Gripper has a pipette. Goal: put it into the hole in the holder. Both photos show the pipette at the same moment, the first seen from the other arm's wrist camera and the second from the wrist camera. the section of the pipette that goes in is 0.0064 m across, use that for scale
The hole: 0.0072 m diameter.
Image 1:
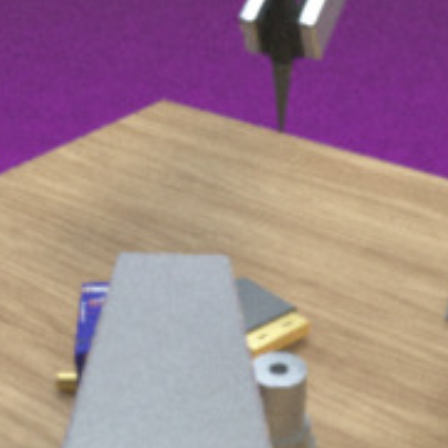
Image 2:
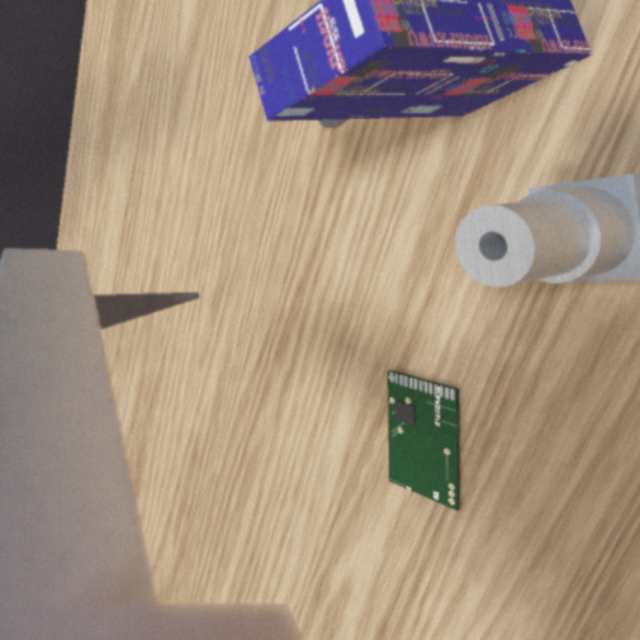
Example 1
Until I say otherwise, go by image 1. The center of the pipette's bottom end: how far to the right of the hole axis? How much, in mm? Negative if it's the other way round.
0.0

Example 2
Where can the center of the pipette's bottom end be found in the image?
(281, 133)

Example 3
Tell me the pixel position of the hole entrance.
(278, 369)

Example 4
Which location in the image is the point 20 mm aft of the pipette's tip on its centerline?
(282, 69)

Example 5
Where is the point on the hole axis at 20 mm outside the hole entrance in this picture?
(279, 320)

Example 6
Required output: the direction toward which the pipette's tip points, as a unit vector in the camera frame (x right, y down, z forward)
[0.00, 0.87, 0.49]

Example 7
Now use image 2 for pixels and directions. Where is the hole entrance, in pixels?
(492, 246)

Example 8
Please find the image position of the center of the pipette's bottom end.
(197, 295)

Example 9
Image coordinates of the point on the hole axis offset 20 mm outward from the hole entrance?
(438, 255)

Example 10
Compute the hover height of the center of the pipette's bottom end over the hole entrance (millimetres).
87.1

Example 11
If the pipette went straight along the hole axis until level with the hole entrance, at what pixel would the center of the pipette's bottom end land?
(492, 246)

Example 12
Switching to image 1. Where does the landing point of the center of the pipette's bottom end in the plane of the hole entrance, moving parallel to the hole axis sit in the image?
(278, 369)

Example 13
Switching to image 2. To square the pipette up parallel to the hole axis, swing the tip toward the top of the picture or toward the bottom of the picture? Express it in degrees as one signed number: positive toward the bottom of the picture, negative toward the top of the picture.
0
